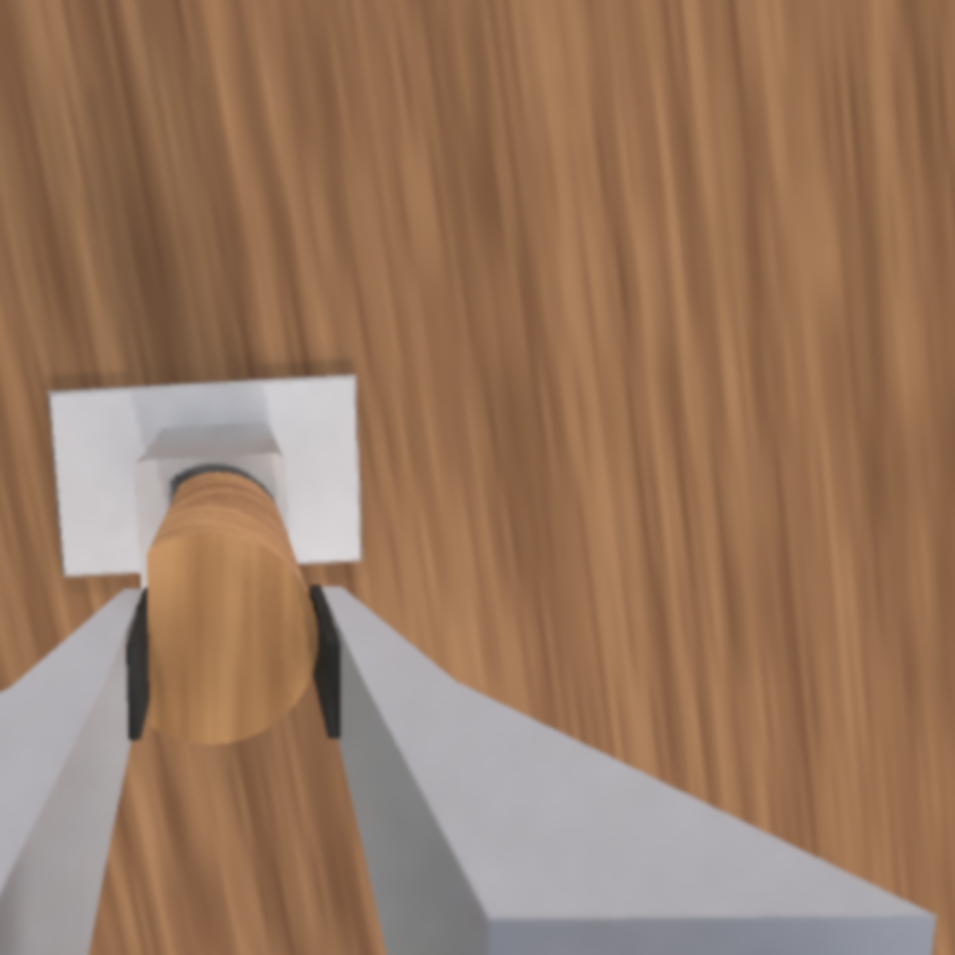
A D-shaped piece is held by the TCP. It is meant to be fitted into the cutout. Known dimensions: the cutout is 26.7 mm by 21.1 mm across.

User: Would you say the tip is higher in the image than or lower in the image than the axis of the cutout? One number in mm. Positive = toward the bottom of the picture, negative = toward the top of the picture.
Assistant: 0.0
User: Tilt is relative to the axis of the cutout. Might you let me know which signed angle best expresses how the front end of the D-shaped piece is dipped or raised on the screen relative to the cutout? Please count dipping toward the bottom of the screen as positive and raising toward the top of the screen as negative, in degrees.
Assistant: +2.4°
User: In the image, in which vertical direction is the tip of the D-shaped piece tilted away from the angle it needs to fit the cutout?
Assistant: Down
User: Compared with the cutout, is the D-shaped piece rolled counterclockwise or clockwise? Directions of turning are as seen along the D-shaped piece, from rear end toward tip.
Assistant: Clockwise
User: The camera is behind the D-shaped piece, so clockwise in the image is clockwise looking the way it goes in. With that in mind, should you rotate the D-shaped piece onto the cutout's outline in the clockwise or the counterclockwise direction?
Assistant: Rotate it in the counterclockwise direction.
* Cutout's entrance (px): [213, 531]
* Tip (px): [218, 538]
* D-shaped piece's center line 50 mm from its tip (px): [214, 585]
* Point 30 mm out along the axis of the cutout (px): [210, 562]
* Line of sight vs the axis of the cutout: 10.2°
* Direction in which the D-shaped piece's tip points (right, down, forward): [0.01, -0.14, 0.99]
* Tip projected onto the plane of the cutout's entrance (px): [219, 531]
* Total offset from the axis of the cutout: 1.2 mm
